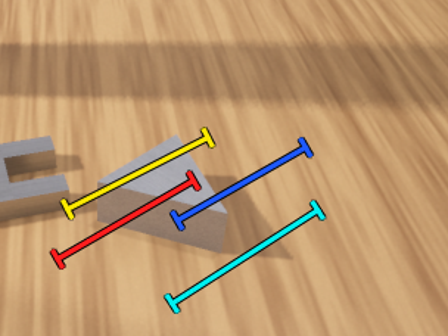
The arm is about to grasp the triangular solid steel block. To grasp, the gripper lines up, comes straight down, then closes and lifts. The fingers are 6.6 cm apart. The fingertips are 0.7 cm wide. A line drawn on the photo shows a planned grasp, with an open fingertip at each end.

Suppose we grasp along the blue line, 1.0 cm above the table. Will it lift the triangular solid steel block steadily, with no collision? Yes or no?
No
